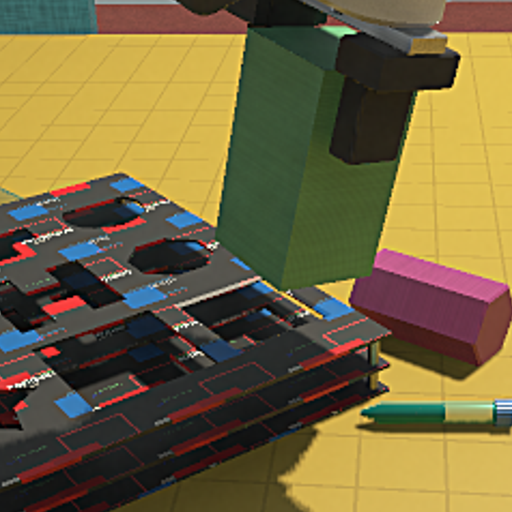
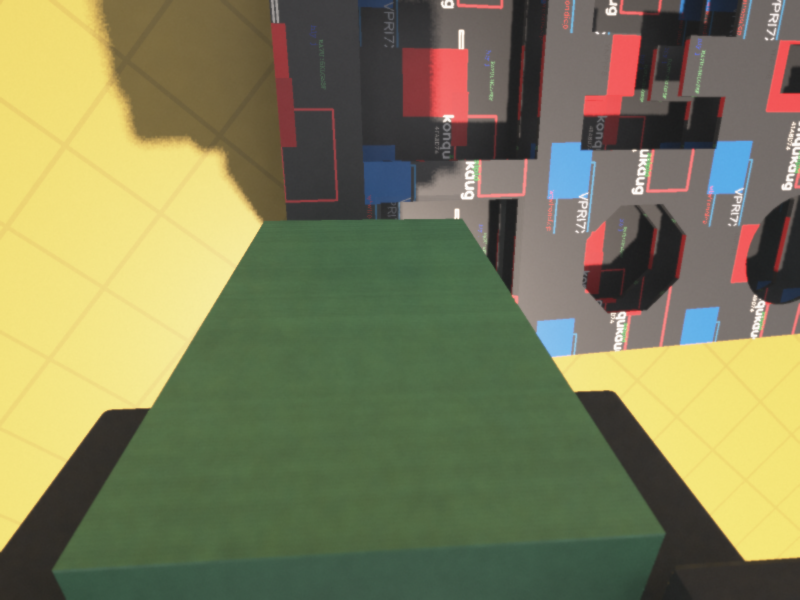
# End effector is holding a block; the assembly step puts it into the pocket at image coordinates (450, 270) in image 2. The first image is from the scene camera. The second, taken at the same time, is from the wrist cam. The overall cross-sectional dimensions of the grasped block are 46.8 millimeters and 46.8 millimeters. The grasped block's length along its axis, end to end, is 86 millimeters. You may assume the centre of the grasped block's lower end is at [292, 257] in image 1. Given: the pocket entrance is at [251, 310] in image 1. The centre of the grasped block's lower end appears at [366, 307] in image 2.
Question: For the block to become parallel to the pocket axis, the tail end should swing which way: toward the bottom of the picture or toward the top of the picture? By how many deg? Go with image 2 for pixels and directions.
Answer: up, 9°

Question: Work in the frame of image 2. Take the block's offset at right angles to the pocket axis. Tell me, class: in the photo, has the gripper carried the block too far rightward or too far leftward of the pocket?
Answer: It has carried it too far leftward.

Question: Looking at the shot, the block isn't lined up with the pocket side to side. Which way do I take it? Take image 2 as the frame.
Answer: Right

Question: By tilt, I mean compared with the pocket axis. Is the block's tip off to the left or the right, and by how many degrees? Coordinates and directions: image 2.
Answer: The right, 6°
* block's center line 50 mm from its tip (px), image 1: [316, 140]
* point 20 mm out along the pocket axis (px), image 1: [250, 270]
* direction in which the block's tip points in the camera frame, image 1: [-0.16, 0.81, 0.57]
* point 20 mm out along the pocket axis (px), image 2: [468, 285]
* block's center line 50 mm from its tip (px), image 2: [370, 446]
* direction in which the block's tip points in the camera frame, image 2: [-0.07, -0.45, 0.89]
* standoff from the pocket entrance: 40 mm
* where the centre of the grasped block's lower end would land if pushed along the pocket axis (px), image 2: [352, 271]
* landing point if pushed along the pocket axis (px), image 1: [293, 341]

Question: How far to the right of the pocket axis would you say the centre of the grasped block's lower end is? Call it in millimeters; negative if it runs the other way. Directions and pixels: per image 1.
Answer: 18
